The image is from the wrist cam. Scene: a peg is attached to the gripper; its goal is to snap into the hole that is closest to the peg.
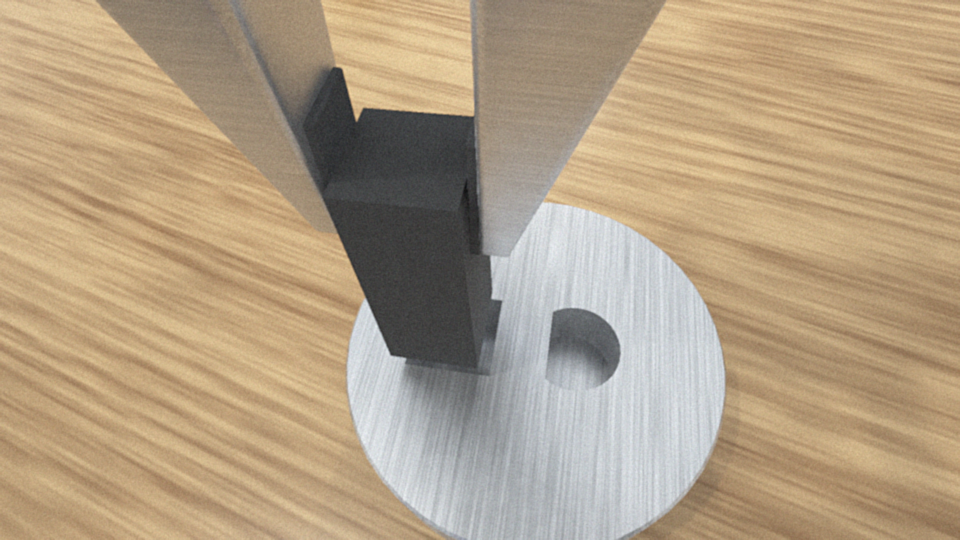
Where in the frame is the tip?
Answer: x=443, y=323
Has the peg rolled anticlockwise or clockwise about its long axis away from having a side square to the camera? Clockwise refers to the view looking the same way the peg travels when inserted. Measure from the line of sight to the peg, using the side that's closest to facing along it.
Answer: clockwise
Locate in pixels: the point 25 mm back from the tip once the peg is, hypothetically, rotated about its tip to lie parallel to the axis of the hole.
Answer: x=432, y=281
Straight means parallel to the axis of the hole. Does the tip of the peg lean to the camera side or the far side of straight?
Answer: It leans to the camera side, by 2°.
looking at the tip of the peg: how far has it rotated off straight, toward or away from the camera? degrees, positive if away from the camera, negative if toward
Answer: -2°
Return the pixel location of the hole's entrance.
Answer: x=455, y=331
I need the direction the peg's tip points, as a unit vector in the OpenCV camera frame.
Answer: [0.05, 0.56, 0.82]
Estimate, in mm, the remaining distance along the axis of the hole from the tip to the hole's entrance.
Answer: 8 mm
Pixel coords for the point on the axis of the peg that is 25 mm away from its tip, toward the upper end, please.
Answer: x=433, y=279
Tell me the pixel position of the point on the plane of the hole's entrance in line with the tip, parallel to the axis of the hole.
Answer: x=446, y=334
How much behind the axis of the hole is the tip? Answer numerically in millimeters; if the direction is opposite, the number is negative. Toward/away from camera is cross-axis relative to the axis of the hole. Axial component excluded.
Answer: 0
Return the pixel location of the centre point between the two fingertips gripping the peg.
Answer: x=419, y=217
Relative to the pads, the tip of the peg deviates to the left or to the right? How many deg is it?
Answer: right, 2°
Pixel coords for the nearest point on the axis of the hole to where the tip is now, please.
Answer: x=452, y=320
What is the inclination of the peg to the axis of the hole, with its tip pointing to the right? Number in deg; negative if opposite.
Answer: -1
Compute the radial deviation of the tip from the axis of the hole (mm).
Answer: 3 mm
